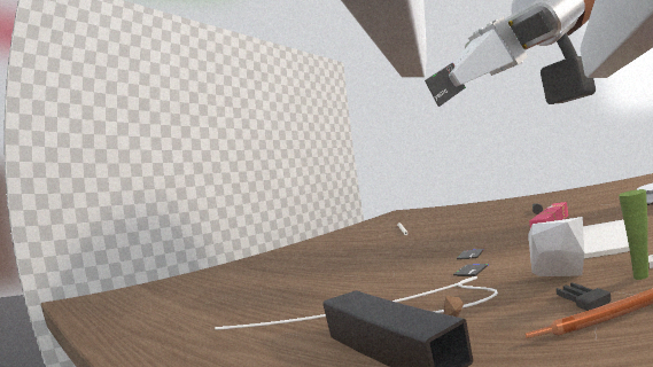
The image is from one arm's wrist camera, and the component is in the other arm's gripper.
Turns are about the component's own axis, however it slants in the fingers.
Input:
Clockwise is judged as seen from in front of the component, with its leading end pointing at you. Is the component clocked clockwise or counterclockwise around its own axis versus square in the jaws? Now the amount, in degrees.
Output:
clockwise, 7°
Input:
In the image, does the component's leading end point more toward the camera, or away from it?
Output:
toward
